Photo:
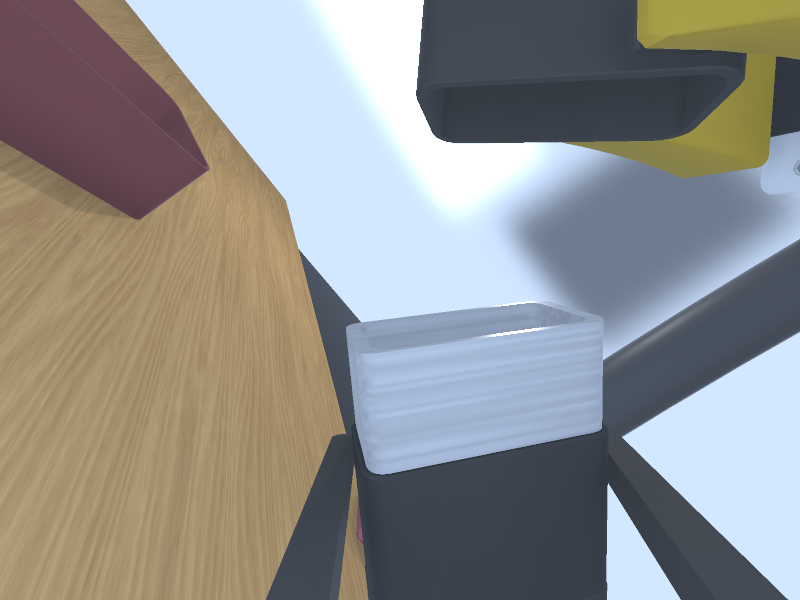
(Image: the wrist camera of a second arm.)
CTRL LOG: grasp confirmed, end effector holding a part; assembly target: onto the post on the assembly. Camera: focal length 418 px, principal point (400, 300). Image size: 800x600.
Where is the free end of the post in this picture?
(467, 322)
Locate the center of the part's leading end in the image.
(558, 114)
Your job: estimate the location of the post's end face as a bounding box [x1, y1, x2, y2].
[344, 299, 611, 355]
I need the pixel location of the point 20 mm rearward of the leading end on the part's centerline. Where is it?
(566, 15)
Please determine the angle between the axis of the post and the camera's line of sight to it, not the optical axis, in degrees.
76°
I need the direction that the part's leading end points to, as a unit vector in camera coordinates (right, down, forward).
[-0.08, 1.00, 0.01]
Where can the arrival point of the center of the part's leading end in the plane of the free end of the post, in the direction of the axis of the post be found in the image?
(559, 309)
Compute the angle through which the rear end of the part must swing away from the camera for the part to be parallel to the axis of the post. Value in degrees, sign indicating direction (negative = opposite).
-12
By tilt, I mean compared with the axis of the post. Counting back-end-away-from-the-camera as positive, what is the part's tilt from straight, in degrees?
12 degrees
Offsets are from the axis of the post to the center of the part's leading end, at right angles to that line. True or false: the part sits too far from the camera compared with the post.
True
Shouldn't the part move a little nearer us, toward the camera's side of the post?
Yes
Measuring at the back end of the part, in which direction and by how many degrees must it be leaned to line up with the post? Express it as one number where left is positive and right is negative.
+6°
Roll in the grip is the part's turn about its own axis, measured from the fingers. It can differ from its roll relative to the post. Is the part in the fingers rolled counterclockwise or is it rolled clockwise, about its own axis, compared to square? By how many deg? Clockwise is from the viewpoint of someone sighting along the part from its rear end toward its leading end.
clockwise, 29°
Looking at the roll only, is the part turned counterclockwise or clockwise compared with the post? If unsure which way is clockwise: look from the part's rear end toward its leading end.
clockwise
